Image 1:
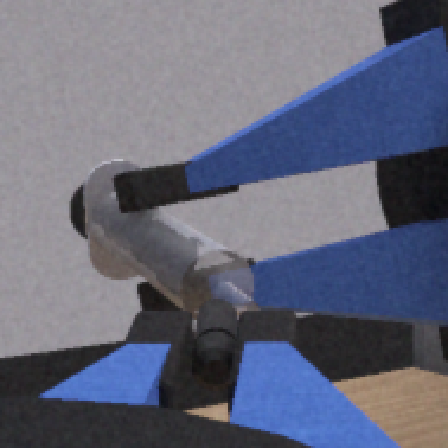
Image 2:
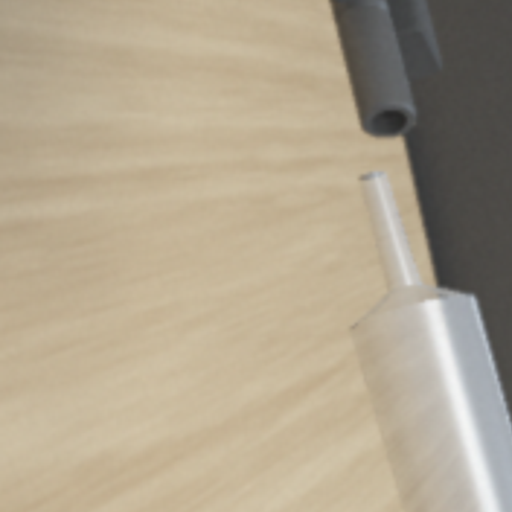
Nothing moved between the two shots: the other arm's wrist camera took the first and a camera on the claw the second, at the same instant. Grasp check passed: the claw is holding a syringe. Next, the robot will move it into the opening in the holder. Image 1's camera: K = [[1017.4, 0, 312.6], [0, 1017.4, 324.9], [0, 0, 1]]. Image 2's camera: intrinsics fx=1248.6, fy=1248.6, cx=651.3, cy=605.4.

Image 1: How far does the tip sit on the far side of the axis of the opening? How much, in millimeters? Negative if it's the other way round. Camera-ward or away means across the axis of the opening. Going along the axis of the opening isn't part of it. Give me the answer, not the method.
2.2

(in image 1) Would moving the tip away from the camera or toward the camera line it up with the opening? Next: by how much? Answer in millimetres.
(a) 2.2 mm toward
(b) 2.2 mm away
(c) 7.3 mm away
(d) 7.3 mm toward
a

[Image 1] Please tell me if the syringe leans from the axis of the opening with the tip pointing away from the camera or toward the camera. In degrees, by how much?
toward, 3.3°

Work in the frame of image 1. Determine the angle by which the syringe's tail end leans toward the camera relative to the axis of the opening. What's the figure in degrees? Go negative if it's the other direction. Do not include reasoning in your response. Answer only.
-3.3

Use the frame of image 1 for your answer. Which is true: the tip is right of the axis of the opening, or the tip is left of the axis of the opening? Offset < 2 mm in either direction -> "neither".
right

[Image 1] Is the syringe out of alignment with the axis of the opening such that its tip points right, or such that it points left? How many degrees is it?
right, 21.4°

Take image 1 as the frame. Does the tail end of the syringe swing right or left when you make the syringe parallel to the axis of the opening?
right
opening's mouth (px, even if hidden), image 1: (217, 317)
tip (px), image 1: (249, 309)
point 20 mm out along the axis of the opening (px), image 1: (218, 281)
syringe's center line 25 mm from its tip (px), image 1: (202, 277)
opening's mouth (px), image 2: (388, 122)
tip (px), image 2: (371, 175)
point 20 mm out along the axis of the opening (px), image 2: (425, 264)
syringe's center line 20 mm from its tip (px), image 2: (420, 343)
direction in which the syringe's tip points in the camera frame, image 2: [-0.26, -0.95, -0.14]
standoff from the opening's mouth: 10.2 mm
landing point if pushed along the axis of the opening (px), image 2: (353, 102)
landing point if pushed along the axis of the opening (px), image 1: (250, 329)

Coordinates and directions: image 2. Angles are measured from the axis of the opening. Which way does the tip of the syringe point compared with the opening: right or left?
Left

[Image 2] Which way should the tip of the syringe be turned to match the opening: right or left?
Right

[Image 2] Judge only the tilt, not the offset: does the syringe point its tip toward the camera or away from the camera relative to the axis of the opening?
toward

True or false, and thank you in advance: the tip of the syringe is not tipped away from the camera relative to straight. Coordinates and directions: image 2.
True
